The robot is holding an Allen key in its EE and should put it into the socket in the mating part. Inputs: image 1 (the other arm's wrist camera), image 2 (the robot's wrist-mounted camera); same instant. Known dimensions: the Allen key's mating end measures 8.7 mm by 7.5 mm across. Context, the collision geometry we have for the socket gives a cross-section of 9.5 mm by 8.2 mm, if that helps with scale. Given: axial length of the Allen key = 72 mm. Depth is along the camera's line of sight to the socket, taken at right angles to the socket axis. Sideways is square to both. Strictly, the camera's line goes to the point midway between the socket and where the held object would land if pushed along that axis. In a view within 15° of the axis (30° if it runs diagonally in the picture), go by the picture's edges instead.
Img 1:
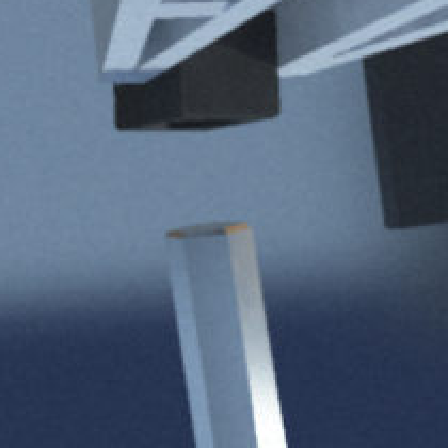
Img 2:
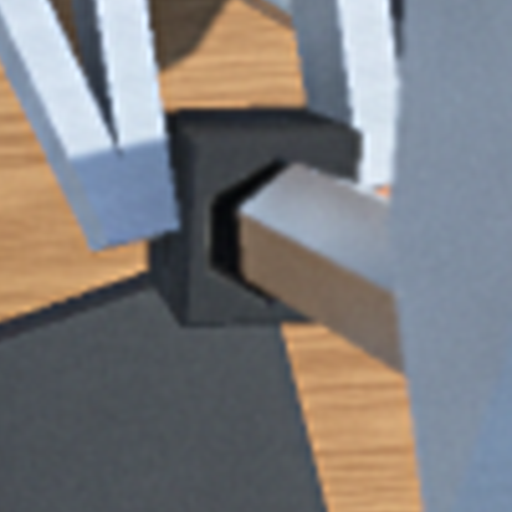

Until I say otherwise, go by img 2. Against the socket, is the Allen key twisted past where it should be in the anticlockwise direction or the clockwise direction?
anticlockwise

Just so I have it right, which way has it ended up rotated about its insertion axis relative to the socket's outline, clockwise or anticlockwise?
Anticlockwise

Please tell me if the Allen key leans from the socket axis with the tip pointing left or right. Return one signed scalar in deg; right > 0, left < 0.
-9

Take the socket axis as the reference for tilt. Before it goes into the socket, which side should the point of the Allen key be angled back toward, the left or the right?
It should be angled back toward the right.

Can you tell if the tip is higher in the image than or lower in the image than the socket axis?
Higher

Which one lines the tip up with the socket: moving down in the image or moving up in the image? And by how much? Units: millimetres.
Down, 1.4 mm

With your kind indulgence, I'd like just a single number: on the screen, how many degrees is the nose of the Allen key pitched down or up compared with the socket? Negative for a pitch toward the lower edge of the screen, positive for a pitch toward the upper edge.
+2°

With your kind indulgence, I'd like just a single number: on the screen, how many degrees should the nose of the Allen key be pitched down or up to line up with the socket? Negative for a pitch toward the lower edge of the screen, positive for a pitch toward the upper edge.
-2°

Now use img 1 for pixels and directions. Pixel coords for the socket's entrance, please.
[193, 125]

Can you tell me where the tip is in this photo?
[206, 226]

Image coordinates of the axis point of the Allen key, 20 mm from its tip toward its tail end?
[234, 408]

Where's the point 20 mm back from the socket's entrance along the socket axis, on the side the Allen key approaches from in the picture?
[201, 307]

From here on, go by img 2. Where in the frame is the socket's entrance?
[271, 231]

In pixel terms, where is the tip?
[297, 229]

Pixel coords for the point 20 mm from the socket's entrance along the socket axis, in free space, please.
[316, 269]

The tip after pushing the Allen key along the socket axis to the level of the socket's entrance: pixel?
[273, 211]

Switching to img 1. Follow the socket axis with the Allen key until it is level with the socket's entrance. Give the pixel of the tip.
[202, 123]
